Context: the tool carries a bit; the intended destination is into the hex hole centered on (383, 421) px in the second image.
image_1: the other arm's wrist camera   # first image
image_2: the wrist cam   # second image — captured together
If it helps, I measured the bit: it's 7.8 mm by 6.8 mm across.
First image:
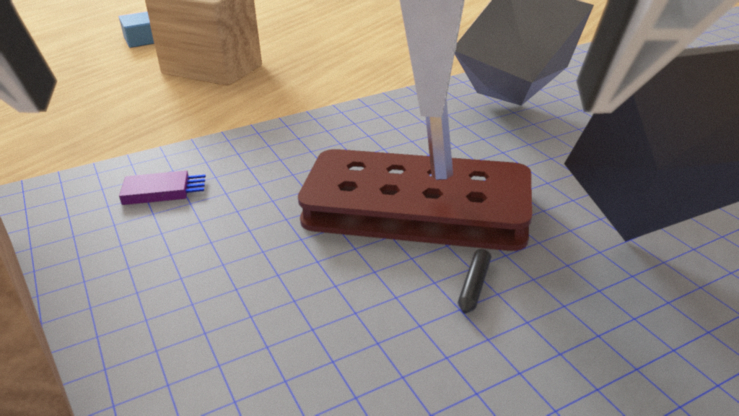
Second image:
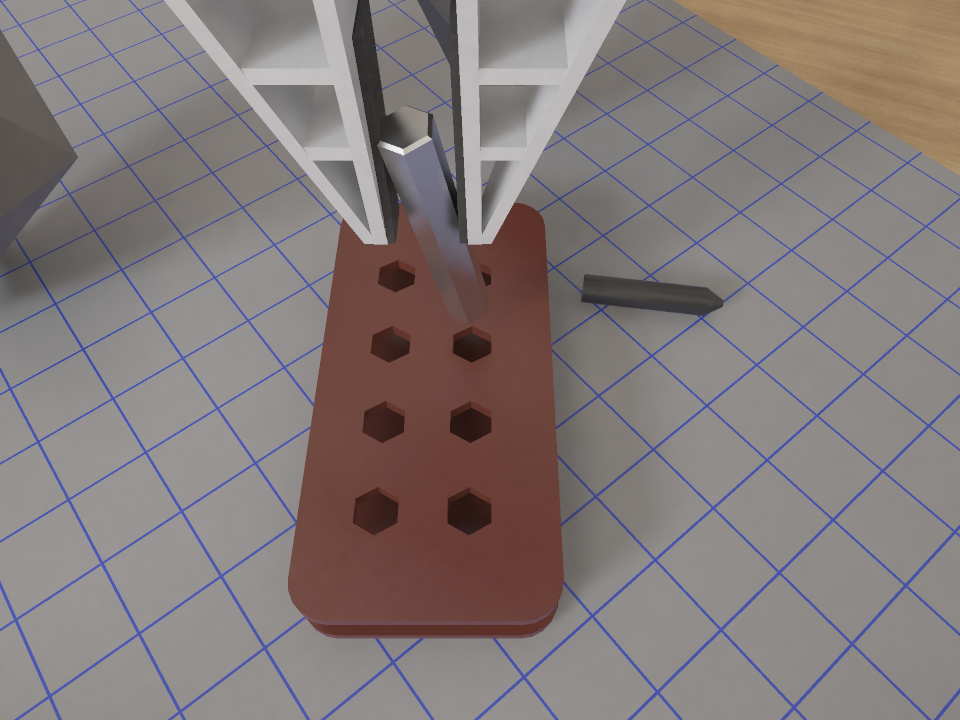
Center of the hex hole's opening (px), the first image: [396, 169]
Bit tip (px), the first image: [442, 176]
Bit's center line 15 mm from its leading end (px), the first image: [438, 136]
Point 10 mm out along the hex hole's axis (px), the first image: [396, 146]
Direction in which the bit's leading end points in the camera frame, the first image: [0.13, 0.90, 0.41]
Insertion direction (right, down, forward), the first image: [0.02, 0.83, 0.56]
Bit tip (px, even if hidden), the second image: [469, 305]
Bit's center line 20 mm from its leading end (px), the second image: [446, 243]
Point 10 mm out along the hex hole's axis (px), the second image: [376, 392]
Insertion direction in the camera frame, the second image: [0.00, 0.54, 0.84]
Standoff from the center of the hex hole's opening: 7.2 mm
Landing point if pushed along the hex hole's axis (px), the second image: [470, 329]
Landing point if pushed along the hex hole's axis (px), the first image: [441, 193]

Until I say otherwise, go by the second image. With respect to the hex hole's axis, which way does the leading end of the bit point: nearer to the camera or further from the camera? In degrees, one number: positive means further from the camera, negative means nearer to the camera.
7

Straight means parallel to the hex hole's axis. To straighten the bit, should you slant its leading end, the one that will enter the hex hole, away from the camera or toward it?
toward

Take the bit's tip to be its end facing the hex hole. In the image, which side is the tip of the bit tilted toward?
Right

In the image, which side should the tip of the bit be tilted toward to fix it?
Left

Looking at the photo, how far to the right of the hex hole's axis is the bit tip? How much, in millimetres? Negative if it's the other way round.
17.3

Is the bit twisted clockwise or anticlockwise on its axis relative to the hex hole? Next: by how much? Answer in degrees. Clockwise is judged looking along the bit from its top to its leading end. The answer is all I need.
0 degrees

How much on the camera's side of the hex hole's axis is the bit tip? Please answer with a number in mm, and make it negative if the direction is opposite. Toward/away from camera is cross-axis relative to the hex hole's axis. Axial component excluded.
-16.6

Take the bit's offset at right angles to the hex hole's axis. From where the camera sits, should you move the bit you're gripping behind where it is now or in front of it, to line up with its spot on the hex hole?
In front
